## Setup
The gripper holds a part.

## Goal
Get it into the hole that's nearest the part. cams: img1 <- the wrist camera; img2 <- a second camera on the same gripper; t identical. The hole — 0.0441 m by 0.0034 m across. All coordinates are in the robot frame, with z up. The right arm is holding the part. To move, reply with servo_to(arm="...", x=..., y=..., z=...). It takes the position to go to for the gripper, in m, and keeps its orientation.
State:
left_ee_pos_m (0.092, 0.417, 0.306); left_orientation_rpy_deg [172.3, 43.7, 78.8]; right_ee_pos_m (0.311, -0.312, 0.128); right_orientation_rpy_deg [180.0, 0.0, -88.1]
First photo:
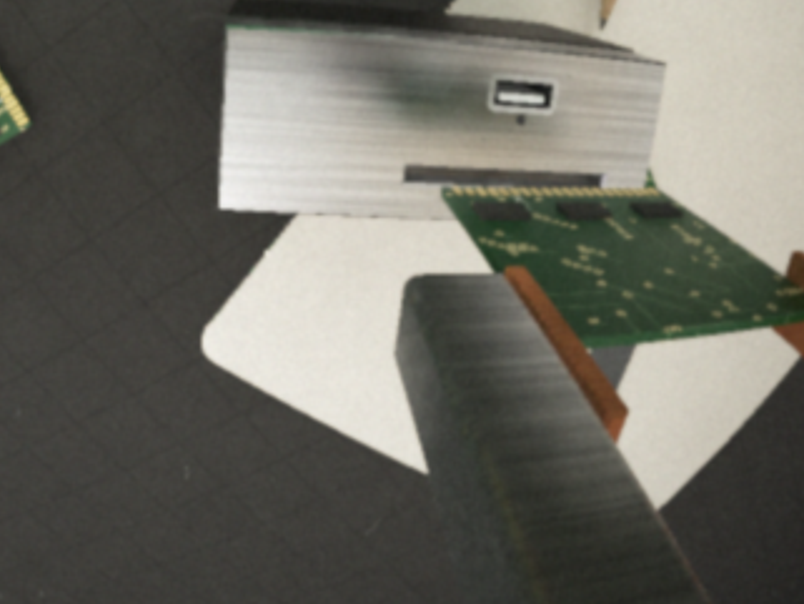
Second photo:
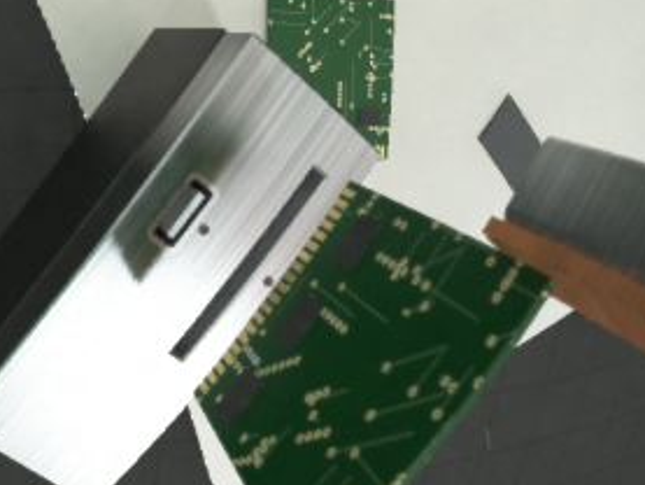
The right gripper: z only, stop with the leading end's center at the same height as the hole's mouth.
servo_to(arm="right", x=0.311, y=-0.312, z=0.107)
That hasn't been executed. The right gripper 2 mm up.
servo_to(arm="right", x=0.311, y=-0.312, z=0.130)
